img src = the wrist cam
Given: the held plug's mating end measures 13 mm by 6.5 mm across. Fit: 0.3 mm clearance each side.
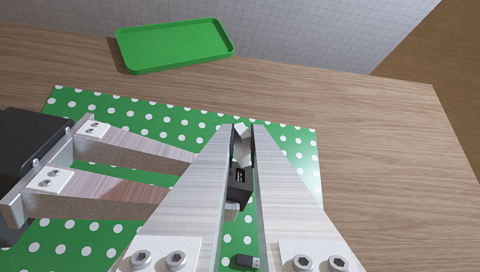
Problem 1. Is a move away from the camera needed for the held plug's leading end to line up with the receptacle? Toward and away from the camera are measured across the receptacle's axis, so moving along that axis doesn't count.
No
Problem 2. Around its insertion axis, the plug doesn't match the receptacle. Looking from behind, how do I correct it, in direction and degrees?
Clockwise by 25°
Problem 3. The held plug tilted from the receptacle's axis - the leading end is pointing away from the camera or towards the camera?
Away
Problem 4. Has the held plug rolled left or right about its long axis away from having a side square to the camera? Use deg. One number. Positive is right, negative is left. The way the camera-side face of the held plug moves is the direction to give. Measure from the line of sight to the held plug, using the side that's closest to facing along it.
25
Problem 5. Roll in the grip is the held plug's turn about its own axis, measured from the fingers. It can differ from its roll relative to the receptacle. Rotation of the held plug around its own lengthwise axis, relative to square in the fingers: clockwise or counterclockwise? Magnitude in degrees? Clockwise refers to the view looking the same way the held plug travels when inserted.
Counterclockwise, 25°
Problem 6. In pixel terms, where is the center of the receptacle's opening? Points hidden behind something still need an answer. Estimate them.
(240, 174)
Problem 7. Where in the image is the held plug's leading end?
(241, 160)
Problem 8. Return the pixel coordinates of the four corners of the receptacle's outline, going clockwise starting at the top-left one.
(235, 167), (245, 169), (245, 183), (235, 180)
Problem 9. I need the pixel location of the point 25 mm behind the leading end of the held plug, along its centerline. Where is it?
(242, 133)
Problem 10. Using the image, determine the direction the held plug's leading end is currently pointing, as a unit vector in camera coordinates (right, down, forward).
[-0.01, 0.75, 0.67]
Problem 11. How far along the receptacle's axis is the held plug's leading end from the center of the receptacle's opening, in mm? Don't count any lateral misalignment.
8.5 mm
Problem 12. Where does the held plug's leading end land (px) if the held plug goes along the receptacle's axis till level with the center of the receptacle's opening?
(238, 169)
